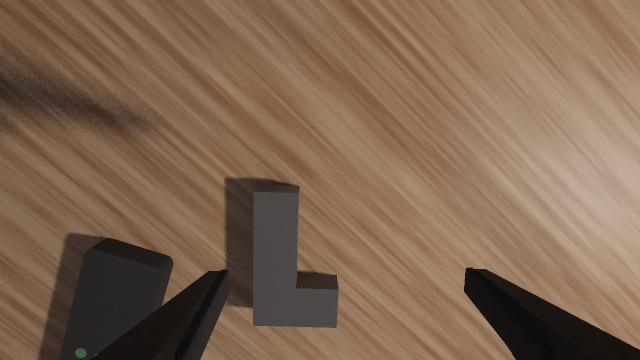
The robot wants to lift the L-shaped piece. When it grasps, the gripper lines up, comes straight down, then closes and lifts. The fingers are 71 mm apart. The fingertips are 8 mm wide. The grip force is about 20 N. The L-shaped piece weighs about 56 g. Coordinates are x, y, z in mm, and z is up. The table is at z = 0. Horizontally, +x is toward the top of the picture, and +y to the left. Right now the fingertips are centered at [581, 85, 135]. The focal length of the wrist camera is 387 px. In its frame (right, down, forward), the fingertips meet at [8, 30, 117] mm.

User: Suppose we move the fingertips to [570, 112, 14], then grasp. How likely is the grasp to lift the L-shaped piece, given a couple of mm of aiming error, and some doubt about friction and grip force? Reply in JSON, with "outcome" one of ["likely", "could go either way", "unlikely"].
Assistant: {"outcome": "likely"}

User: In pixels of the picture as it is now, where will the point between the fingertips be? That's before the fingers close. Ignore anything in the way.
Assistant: [286, 207]

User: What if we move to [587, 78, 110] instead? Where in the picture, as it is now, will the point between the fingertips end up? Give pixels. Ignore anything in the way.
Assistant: [360, 232]

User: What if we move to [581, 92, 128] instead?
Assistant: [323, 270]
